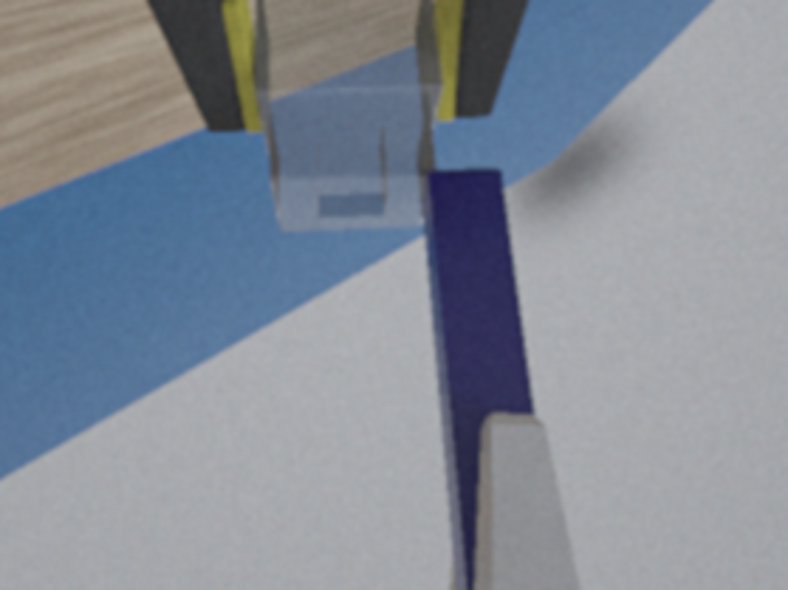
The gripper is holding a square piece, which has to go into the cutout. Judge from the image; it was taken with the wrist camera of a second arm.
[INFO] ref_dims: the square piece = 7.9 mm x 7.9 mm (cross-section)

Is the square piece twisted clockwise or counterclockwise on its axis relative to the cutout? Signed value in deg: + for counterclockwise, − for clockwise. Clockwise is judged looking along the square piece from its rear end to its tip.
0
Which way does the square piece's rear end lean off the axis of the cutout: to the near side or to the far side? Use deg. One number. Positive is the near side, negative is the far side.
0
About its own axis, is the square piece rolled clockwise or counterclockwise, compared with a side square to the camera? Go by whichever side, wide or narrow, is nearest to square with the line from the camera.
clockwise
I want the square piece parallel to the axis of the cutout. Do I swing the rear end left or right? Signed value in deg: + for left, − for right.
0
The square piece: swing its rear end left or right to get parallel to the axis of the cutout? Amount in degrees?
0°
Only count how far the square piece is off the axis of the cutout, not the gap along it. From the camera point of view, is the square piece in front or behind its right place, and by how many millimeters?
In front, 8.0 mm
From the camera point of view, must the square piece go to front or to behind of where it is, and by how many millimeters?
To behind, 8.0 mm
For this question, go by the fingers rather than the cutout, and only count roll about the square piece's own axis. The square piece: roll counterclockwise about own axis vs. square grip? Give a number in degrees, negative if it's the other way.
0
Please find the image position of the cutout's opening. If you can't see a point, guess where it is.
(352, 205)
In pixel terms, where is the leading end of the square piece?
(459, 180)
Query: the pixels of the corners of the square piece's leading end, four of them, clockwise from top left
(431, 169), (495, 167), (485, 190), (425, 192)
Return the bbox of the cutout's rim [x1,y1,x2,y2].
[317, 192, 387, 218]
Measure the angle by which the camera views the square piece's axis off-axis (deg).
69
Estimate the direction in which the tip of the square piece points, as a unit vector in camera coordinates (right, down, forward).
[-0.04, -0.89, 0.45]
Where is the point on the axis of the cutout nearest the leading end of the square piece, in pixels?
(352, 212)
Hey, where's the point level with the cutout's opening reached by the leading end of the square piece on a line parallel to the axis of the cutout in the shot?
(458, 173)
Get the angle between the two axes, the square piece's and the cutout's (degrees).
0
